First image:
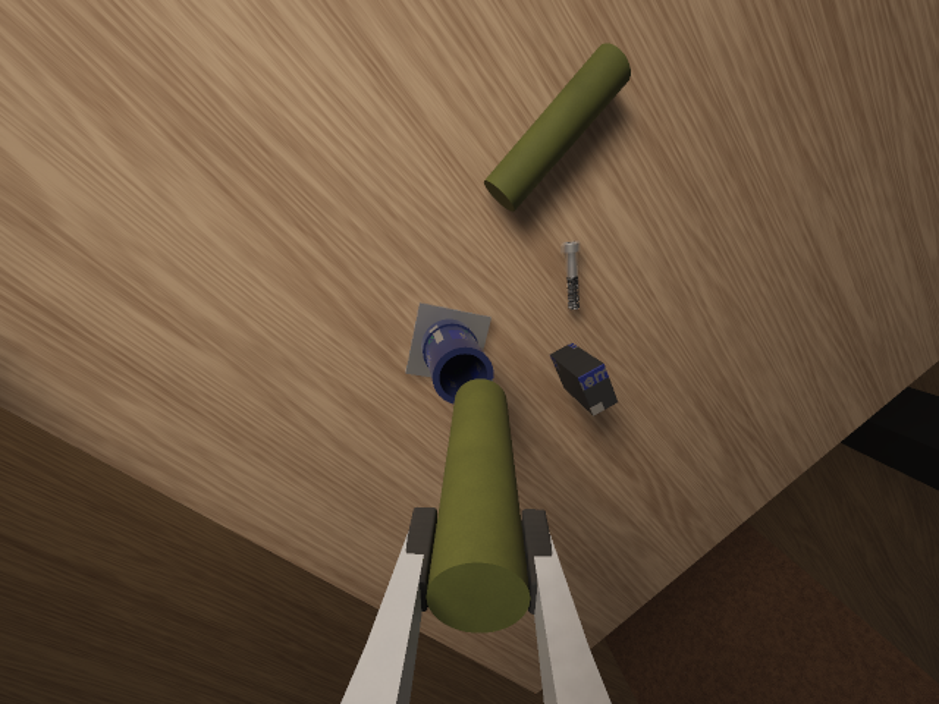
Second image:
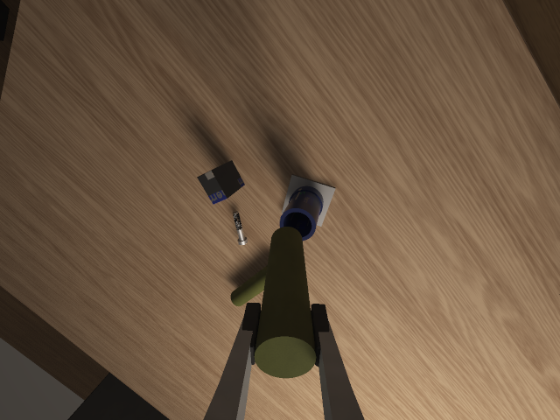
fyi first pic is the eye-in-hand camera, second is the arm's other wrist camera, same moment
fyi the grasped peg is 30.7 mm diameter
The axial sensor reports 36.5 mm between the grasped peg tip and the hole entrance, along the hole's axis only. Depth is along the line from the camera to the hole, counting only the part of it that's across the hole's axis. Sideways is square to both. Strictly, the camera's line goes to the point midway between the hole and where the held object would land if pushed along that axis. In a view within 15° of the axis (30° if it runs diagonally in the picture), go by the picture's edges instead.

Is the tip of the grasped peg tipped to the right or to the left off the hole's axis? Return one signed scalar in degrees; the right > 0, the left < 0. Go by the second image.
-11

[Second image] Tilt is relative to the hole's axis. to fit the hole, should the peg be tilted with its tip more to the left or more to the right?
right

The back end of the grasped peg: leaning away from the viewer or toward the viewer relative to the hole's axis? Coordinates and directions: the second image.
toward

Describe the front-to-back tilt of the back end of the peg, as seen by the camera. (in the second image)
Leaning toward the camera

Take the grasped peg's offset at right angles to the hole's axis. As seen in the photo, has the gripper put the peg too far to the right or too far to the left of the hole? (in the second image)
It has put it too far to the left.

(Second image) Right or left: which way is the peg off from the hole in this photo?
It's off to the left.
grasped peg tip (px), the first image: (480, 402)
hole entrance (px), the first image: (463, 376)
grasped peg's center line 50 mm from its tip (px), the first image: (480, 455)
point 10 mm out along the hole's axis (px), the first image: (466, 382)
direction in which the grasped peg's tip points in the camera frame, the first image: [0.02, -0.38, 0.92]
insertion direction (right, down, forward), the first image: [-0.21, -0.33, 0.92]
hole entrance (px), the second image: (297, 225)
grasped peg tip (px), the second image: (286, 240)
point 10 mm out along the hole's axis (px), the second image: (295, 229)
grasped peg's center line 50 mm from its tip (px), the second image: (286, 272)
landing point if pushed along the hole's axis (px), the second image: (294, 223)
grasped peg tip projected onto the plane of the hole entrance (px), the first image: (468, 378)

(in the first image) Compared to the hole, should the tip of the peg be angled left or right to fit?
Left.
